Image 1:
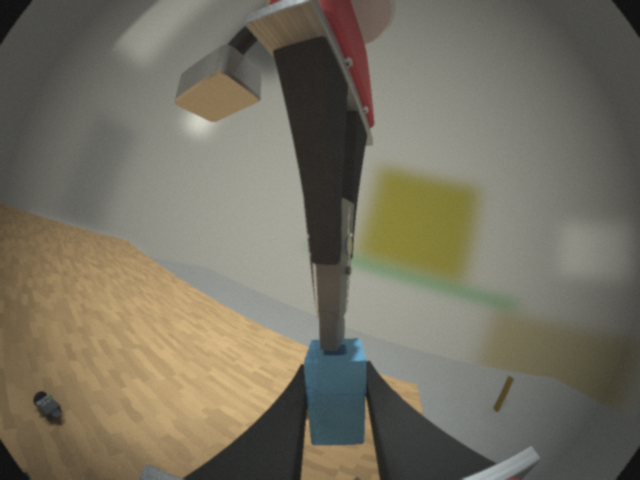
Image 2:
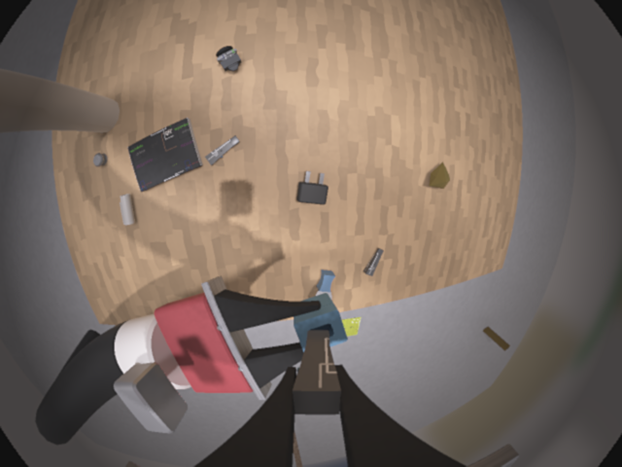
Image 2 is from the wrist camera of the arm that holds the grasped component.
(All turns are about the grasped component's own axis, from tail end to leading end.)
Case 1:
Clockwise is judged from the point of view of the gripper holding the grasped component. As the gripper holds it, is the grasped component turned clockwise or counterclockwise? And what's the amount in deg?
2° clockwise

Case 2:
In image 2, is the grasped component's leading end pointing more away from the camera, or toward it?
away

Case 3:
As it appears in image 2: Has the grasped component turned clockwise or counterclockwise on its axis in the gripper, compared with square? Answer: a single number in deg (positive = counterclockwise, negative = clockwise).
-2
